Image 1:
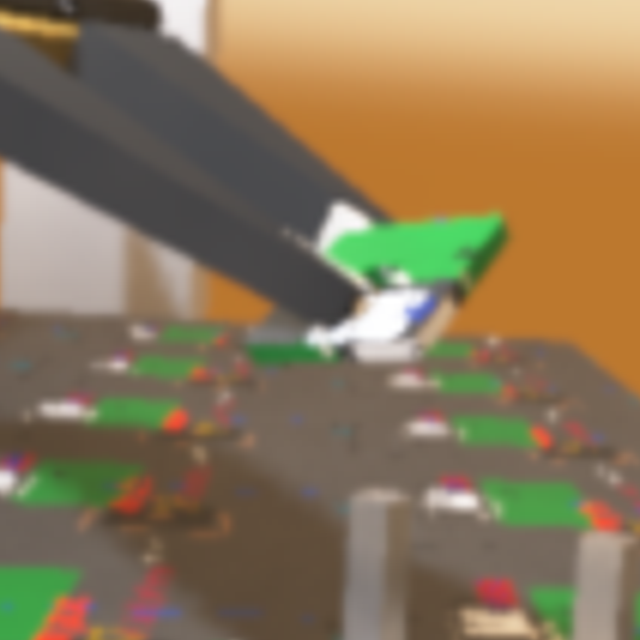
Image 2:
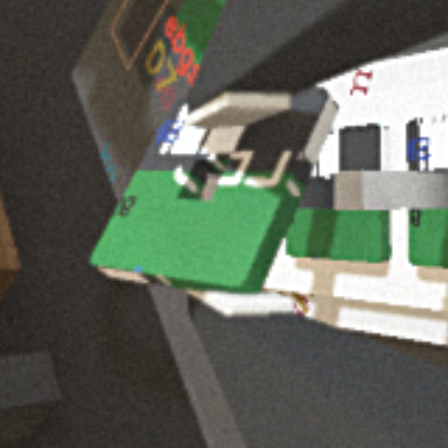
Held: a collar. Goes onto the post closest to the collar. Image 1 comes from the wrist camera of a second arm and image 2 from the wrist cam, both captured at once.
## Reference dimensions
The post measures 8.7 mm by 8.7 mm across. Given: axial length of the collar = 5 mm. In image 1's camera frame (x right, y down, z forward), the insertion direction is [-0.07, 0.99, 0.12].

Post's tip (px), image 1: (381, 495)
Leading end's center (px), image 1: (384, 300)
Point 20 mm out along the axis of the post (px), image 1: (387, 395)
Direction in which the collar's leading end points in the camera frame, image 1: [0.34, 0.80, 0.50]
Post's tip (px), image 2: (348, 190)
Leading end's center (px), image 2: (218, 193)
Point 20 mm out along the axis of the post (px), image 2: (280, 190)
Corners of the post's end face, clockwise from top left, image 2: (333, 171), (362, 170), (363, 209), (334, 209)
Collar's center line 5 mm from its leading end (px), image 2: (202, 179)
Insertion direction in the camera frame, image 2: [0.81, 0.00, 0.58]
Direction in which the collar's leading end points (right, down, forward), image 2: [0.59, 0.54, 0.60]
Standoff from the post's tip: 38.4 mm
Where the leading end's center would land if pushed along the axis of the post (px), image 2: (357, 193)
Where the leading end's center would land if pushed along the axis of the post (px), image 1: (372, 493)
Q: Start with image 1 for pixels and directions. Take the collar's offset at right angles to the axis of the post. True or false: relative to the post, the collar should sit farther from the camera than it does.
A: False
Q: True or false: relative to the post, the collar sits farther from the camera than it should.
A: True
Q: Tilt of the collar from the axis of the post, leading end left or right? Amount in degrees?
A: Right, 25°
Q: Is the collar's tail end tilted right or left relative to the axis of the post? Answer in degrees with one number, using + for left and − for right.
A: 25
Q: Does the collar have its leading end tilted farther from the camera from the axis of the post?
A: Yes
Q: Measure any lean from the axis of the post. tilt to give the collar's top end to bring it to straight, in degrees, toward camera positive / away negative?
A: -24°
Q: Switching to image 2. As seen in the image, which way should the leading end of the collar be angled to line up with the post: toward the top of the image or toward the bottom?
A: top
